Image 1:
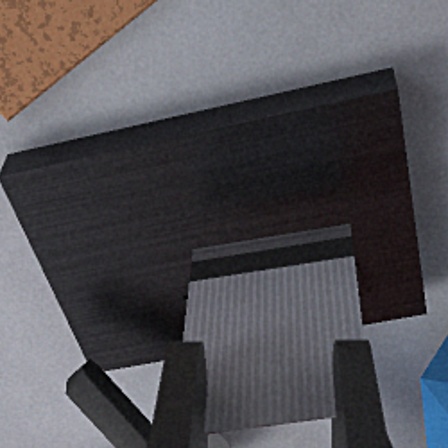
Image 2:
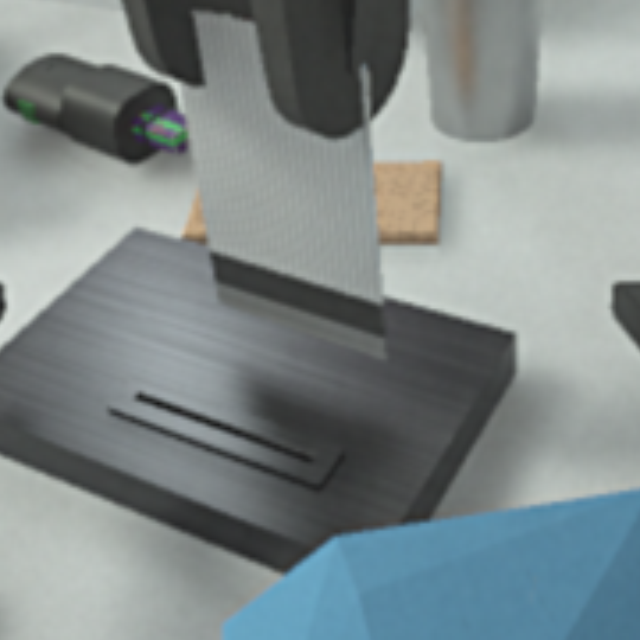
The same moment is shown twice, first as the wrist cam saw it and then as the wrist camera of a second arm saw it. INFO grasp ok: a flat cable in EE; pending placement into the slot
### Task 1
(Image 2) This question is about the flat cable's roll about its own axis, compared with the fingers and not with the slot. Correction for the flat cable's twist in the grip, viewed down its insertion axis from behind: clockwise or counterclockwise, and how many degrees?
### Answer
Clockwise 10°
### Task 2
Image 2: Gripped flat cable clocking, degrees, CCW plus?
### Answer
+10°
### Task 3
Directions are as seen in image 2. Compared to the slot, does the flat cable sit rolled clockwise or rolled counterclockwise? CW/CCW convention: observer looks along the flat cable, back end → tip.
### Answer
Clockwise
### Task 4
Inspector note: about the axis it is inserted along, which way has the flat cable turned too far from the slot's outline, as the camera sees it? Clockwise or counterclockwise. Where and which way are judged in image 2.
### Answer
clockwise
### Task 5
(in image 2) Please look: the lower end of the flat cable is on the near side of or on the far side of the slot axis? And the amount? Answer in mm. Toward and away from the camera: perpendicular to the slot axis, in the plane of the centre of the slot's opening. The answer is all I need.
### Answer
Far side, 11.3 mm
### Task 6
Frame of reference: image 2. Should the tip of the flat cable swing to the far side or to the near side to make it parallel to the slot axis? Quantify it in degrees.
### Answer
0 deg
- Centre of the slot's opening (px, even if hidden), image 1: (273, 298)
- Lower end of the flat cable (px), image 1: (270, 238)
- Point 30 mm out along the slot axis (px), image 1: (273, 402)
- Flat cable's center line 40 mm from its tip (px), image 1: (271, 386)
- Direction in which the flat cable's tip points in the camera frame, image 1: [0.01, -0.70, 0.71]
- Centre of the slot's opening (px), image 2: (221, 426)
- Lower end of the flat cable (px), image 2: (299, 329)
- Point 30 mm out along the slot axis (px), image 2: (187, 252)
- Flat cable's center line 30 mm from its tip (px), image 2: (276, 152)
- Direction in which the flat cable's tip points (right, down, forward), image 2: [0.09, 0.80, 0.59]
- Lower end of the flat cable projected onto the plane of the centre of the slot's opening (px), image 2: (303, 357)
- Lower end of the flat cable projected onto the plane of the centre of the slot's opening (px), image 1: (270, 222)
